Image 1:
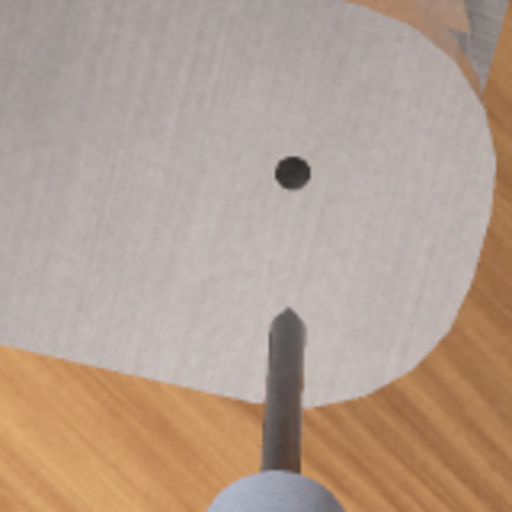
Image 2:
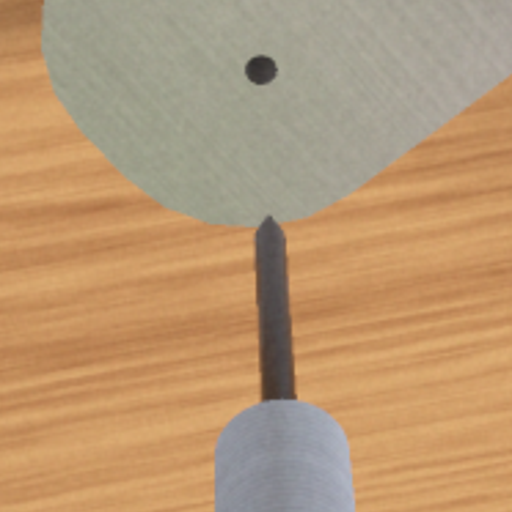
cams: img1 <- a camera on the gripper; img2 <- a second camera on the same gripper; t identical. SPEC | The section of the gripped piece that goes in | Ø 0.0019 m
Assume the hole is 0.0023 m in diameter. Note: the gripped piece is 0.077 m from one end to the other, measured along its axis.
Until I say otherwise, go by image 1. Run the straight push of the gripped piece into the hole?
Yes. It's lined up and straight, so slide it straight in.
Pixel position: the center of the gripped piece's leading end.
(288,309)
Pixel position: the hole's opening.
(292,173)
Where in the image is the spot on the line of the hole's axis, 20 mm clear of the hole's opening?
(288,291)
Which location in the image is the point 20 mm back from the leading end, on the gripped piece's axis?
(280,467)
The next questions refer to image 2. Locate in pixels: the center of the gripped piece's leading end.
(268,216)
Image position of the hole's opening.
(261,70)
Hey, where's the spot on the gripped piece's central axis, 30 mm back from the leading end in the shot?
(283,483)
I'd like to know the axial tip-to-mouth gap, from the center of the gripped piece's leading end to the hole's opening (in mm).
23.1 mm
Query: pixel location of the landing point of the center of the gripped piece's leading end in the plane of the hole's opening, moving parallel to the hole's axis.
(262,71)
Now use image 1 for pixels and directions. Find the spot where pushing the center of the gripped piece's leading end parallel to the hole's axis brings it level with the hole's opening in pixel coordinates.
(293,170)
